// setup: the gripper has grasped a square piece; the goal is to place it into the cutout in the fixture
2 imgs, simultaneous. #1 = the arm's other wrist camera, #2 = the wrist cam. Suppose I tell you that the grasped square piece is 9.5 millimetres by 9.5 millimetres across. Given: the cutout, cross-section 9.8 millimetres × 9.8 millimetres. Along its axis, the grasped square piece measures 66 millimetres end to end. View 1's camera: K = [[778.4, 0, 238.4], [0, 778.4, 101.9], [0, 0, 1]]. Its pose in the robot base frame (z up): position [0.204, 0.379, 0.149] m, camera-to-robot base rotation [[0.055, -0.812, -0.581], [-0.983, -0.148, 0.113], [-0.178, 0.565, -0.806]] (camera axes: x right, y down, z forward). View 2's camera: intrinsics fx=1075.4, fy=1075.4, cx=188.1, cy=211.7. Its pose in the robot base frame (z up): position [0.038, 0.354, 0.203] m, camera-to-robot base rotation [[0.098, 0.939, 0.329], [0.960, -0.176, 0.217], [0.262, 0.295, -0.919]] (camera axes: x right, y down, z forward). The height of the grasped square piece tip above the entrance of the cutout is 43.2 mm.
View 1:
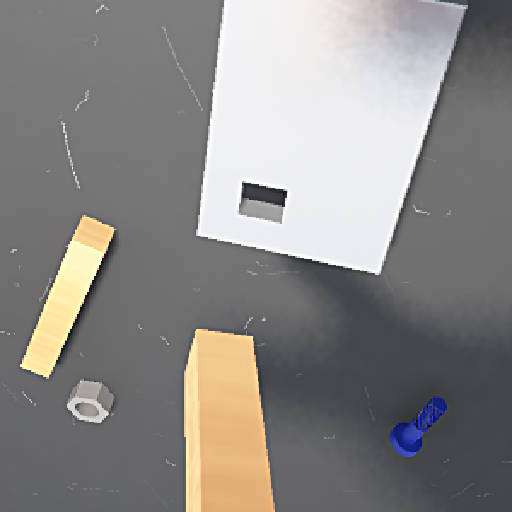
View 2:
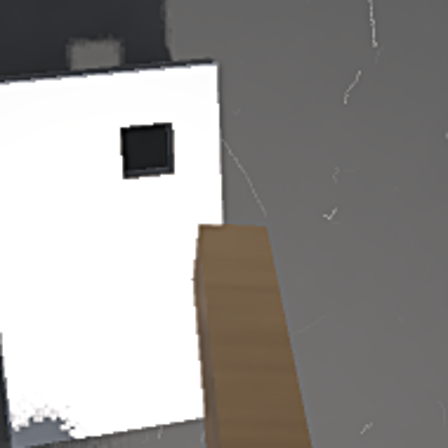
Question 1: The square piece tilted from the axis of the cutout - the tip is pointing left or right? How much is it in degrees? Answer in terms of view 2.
right, 12°
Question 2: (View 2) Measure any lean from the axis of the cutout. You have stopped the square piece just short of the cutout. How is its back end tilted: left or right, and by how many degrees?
Left, 12°
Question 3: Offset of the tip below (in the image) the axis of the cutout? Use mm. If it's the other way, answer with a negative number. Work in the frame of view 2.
4.1
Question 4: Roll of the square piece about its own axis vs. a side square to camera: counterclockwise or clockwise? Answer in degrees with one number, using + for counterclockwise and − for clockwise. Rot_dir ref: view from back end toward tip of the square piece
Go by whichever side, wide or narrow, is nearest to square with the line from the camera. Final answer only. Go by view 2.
-13
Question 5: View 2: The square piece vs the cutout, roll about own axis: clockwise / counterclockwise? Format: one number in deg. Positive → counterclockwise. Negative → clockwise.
-6
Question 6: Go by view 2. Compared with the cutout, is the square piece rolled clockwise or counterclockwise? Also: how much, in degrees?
clockwise, 6°
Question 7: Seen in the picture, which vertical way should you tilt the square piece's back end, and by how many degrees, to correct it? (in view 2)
Up, 14°
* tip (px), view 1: (218, 355)
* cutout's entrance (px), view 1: (262, 202)
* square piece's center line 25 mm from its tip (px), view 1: (226, 480)
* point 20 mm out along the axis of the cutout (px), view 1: (246, 271)
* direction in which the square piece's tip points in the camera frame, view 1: [-0.07, -0.40, 0.92]
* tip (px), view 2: (228, 253)
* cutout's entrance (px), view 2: (147, 150)
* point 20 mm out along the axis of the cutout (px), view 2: (176, 181)
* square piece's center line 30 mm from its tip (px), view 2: (249, 396)
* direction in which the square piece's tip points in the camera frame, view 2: [-0.05, -0.52, 0.85]
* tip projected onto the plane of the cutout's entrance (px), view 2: (156, 172)
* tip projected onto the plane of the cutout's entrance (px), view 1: (258, 187)
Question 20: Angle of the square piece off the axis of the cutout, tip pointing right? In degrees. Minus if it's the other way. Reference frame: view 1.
-12
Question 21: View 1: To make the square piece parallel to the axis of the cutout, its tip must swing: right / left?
right
